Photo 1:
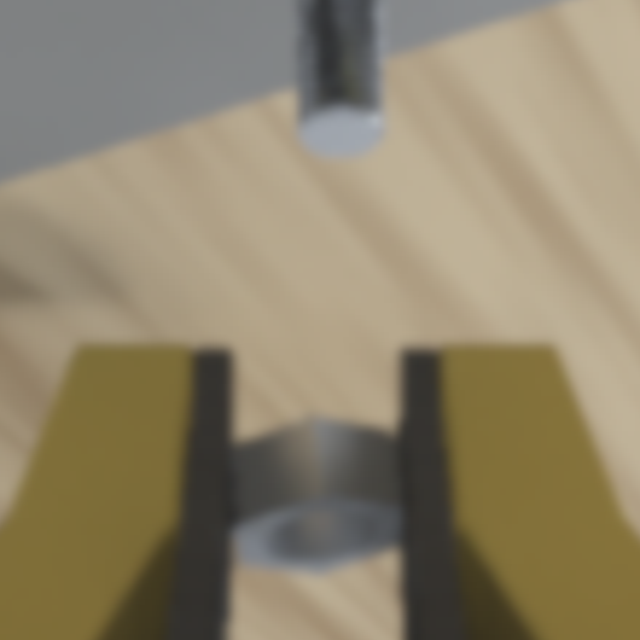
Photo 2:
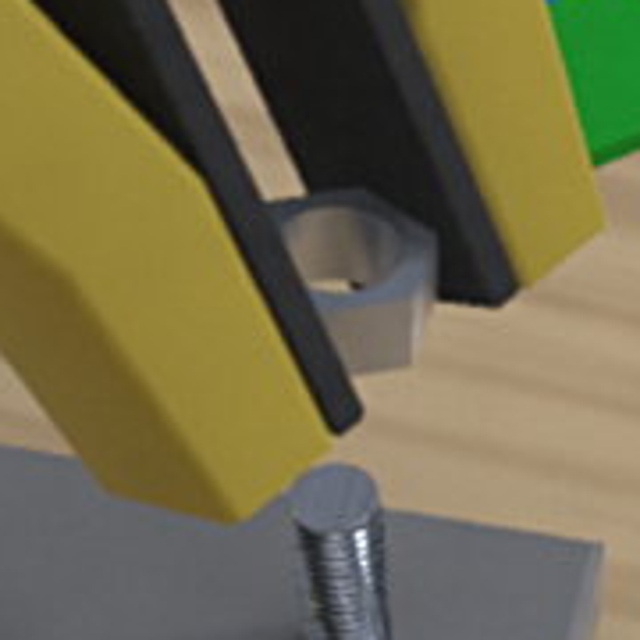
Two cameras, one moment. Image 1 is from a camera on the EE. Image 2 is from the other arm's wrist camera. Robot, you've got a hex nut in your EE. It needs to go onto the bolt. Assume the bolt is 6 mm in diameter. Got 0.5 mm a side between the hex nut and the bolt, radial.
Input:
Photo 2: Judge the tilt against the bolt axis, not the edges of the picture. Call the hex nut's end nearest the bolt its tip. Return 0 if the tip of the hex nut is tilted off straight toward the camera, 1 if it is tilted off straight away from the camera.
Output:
0

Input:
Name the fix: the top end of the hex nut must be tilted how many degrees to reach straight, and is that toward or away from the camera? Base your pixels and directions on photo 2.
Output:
4 degrees toward the camera

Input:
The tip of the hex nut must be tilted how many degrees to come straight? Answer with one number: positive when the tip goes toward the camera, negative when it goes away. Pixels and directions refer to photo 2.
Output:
-4°

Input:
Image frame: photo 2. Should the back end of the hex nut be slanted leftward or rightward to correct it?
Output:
It should be slanted leftward.

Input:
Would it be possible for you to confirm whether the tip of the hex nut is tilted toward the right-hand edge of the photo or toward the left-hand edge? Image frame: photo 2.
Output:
It is tilted toward the left-hand edge.

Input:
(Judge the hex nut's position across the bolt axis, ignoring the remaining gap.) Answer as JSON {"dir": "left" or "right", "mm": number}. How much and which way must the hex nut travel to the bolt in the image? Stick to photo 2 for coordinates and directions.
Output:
{"dir": "left", "mm": 1.3}

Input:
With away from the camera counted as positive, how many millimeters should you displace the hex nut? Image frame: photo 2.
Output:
4.4 mm
